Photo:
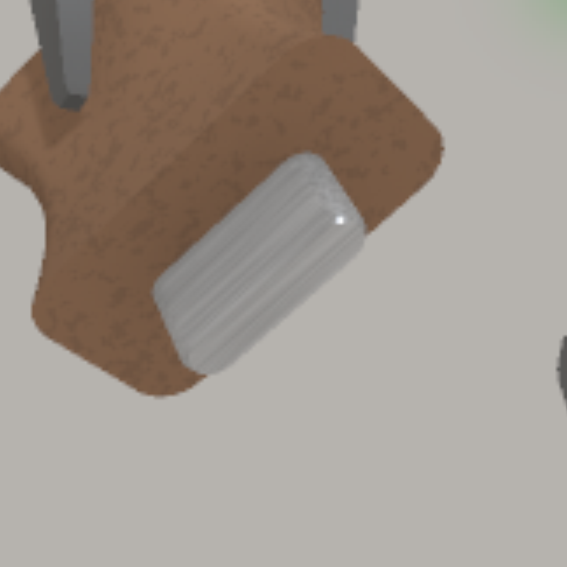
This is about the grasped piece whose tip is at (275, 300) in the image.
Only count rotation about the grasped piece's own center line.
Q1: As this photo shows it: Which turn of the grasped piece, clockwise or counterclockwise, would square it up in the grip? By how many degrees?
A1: counterclockwise, 29°
